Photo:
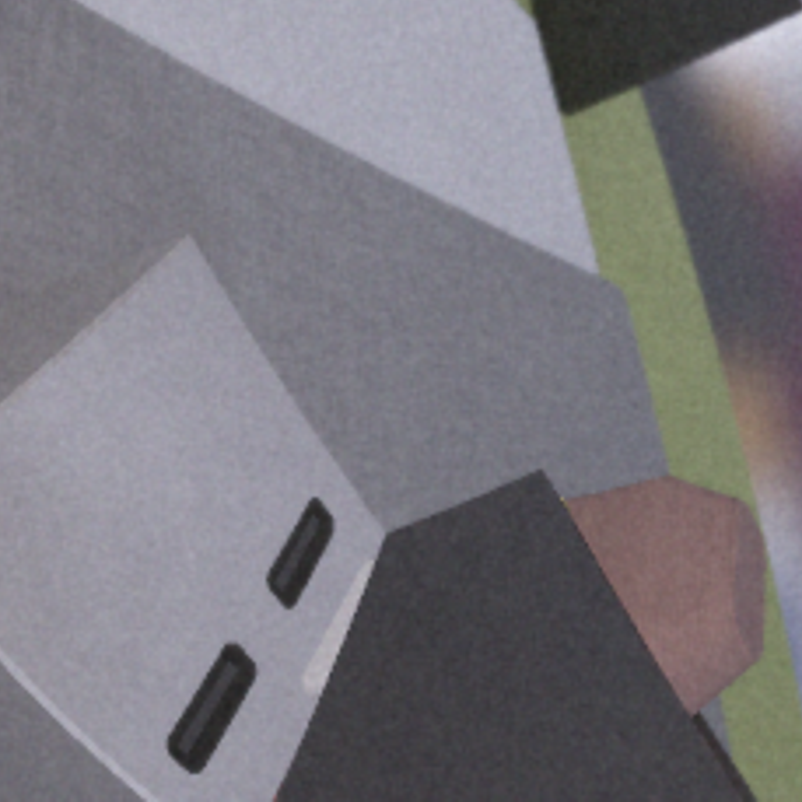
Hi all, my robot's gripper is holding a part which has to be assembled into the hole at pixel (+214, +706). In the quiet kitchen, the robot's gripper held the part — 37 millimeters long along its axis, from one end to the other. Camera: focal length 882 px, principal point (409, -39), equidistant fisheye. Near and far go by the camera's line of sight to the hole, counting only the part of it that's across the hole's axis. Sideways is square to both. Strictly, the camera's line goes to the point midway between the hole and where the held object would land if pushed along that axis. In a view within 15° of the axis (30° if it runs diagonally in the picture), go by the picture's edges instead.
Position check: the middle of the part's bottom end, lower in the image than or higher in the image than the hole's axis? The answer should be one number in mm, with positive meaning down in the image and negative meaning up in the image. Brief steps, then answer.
Tip at (350, 635), hole at (214, 706)
Gap along the axis ≈ 24.3 mm
Pushed straight in, it lands at (165, 635)
Its miss has a component of 67.9 px up in the image
Scale that way ≈ 8.29 px/mm
Offset = 67.9 / 8.29 = 8.2 mm
Final answer: -8.2
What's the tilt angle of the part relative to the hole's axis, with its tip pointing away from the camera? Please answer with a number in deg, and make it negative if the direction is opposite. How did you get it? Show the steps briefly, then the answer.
If it were straight, the part would be seen about 54° from end-on
It's seen about 52° from end-on
Its back end leans 54 - 52 = 2° towards the camera, so its tip points away from the camera
Final answer: 2
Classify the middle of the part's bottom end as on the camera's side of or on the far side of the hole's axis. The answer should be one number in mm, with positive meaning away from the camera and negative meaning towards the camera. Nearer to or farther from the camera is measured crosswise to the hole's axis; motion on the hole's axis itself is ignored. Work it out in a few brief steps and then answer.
Tip at (350, 635), hole at (214, 706)
Gap along the axis ≈ 24.3 mm
Pushed straight in, it lands at (165, 635)
Its miss has a component of 49.3 px towards the camera
Scale that way ≈ 6.52 px/mm
Offset = 49.3 / 6.52 = 7.6 mm
Final answer: -7.6
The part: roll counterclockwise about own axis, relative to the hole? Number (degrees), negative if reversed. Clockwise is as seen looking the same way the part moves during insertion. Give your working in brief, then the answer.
Across its tip, its midline runs from (314, 703) to (381, 572)
Matched to the hole, that would run from (314, 703) to (381, 572)
So it's rolled about 0°
Final answer: 0
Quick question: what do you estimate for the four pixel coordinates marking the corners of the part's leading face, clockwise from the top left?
(366, 553), (396, 590), (332, 721), (295, 684)
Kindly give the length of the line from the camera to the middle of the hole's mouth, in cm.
11.0 cm
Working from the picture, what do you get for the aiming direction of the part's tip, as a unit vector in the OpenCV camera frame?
[-0.82, 0.44, 0.37]
